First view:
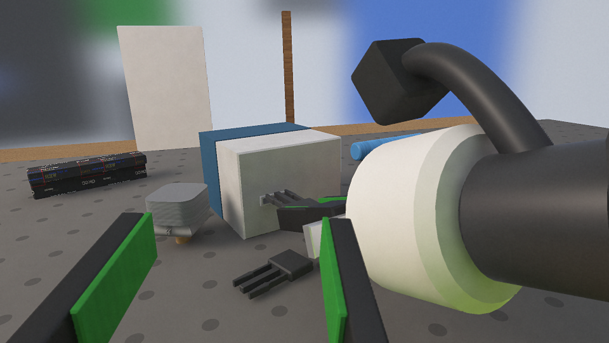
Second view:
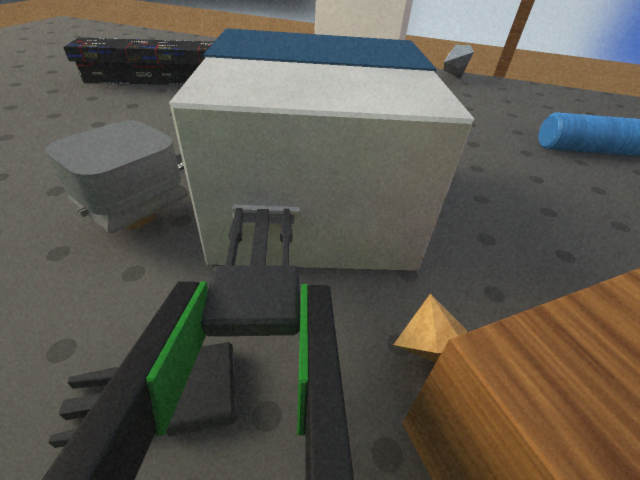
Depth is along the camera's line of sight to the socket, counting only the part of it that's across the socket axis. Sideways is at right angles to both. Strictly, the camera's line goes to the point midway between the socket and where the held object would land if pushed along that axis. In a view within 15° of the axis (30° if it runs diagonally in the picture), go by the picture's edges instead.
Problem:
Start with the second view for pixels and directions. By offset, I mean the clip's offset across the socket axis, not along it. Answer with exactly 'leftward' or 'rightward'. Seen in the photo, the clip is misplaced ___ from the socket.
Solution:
leftward
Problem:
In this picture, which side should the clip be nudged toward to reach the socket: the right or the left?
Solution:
It should be nudged toward the right.
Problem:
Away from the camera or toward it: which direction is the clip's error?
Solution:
Toward the camera.
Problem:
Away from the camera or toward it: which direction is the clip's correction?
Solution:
Away from the camera.
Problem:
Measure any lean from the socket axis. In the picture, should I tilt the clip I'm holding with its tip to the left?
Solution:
No
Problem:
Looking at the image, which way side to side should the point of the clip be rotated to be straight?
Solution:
Right
